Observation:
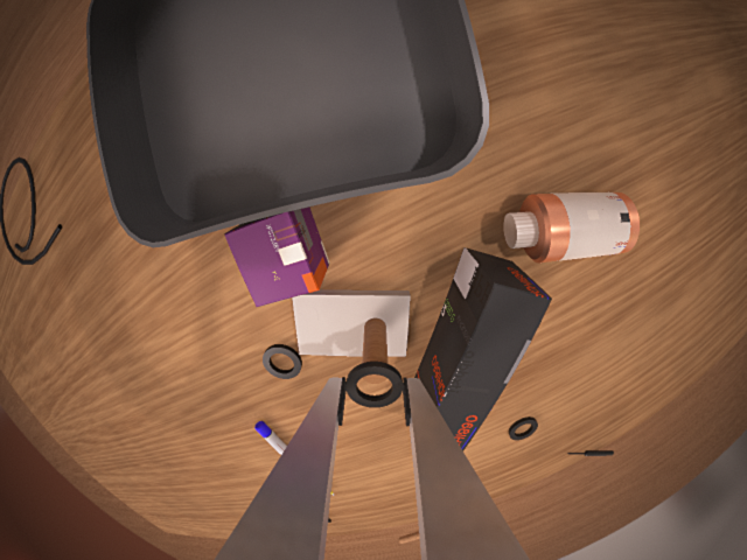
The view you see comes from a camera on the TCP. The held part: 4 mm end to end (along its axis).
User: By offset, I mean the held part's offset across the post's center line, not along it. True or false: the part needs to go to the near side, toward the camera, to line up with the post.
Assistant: True
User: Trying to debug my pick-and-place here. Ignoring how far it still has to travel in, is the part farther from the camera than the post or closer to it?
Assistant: Farther
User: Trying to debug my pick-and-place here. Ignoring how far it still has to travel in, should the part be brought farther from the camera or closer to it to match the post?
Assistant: Closer
